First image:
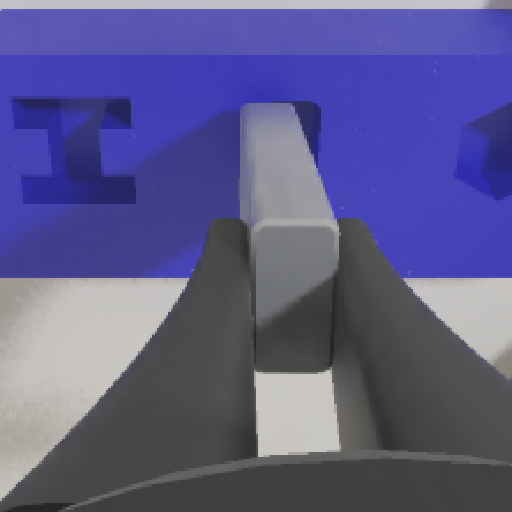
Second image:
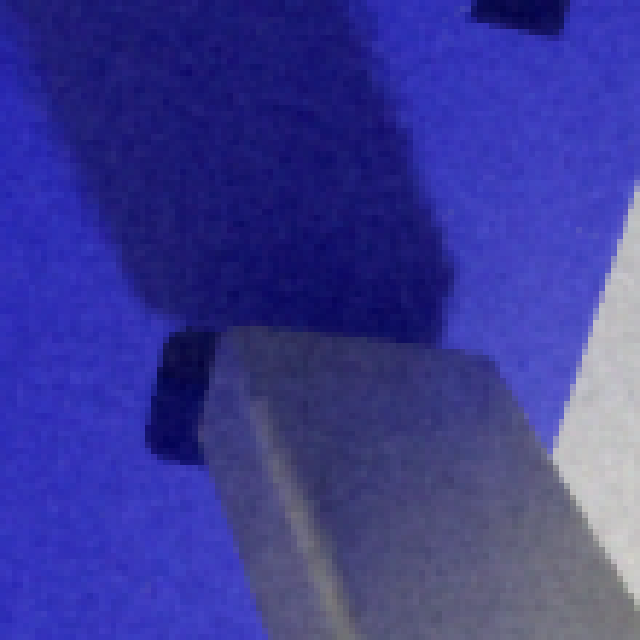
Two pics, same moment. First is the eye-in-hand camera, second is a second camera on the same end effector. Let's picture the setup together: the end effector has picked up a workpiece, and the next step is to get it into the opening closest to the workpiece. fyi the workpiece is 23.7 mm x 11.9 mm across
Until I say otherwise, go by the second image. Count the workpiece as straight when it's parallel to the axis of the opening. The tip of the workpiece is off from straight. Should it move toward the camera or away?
away
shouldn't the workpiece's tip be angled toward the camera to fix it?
no
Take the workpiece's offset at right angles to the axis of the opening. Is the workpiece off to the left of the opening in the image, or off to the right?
It's off to the right.
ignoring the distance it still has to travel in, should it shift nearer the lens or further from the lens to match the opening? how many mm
further from the lens, 4.5 mm
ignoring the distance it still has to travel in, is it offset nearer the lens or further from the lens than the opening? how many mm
nearer the lens, 4.5 mm
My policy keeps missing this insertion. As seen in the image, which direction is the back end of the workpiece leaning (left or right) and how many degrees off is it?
Right, 8 degrees
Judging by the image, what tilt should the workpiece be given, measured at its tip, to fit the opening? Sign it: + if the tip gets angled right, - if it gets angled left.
8°
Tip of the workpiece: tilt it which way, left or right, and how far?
8° to the right
